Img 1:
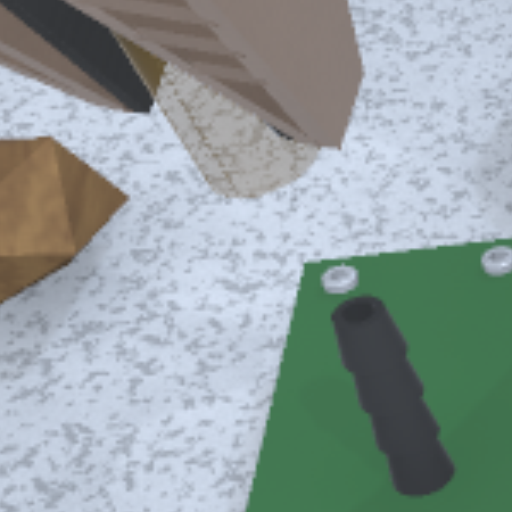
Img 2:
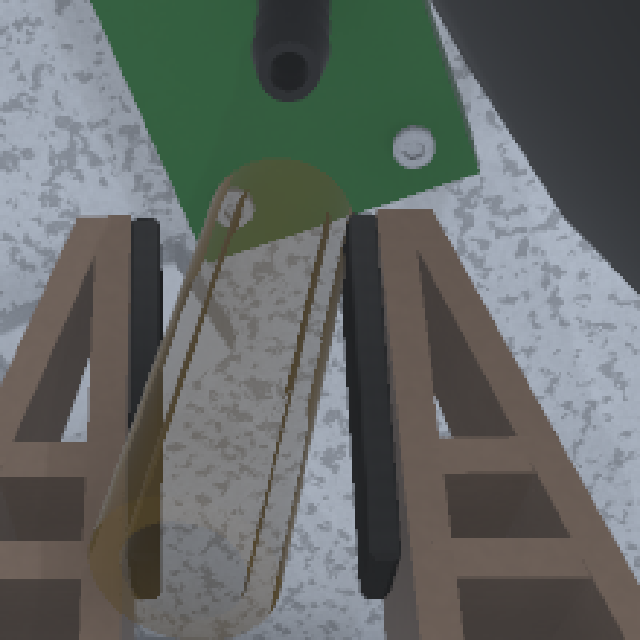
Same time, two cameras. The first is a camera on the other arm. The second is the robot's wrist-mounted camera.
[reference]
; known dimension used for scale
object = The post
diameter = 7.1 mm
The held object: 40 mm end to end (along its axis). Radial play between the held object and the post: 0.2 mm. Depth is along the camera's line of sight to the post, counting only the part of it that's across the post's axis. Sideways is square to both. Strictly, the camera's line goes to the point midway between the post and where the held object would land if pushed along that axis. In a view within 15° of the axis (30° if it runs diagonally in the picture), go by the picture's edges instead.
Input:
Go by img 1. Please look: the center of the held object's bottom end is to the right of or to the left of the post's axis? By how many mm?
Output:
Left, 3 mm
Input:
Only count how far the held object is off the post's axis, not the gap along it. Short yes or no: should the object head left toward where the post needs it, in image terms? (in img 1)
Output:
No
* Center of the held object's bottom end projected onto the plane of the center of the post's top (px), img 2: (288, 117)
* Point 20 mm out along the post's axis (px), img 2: (282, 164)
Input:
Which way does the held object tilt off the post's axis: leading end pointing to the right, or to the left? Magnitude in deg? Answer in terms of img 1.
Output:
Right, 7.6 deg
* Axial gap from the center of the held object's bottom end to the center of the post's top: 21 mm
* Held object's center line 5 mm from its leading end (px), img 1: (240, 119)
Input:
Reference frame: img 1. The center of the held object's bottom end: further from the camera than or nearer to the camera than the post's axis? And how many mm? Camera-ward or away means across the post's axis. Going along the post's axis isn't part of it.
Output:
Nearer, 3 mm
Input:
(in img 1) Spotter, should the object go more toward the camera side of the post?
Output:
No
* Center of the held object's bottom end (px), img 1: (266, 162)
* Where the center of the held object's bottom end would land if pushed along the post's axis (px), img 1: (339, 337)
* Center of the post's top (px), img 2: (289, 71)
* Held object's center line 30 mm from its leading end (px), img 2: (214, 462)
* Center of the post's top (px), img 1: (358, 312)
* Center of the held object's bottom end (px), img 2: (281, 221)
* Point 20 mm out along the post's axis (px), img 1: (292, 147)
